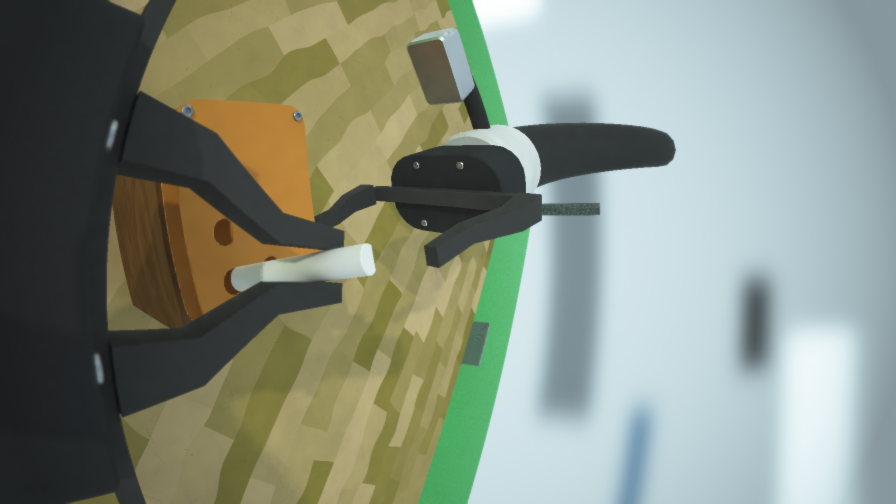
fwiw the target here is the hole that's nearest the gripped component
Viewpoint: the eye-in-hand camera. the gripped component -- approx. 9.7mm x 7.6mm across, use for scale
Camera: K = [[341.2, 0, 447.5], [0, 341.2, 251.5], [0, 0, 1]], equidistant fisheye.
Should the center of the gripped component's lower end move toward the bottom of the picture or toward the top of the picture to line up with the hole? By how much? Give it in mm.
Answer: down, 1.4 mm
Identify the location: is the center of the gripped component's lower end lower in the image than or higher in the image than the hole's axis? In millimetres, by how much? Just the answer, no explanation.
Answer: higher, 1.4 mm
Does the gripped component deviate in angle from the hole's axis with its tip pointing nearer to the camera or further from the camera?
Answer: nearer
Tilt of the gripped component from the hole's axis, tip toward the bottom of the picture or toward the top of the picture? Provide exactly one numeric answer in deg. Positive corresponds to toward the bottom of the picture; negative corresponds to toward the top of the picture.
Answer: +10
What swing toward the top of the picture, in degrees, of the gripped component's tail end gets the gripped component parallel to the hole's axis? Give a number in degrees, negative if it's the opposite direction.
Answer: -10
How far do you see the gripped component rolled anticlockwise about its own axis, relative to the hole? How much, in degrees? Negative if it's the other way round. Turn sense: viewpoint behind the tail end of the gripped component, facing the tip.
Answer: -7
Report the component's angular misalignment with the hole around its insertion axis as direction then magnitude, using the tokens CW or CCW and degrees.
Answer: CW 7
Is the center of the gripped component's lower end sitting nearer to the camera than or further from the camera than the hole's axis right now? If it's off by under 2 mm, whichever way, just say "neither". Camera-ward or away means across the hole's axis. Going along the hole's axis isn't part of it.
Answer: nearer
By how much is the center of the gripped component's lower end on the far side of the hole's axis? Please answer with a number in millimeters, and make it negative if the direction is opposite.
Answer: -3.2
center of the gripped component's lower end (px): [239, 279]
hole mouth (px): [235, 281]
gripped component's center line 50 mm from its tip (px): [337, 264]
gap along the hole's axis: 9.0 mm
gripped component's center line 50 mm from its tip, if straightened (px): [325, 289]
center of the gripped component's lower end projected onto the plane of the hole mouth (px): [229, 277]
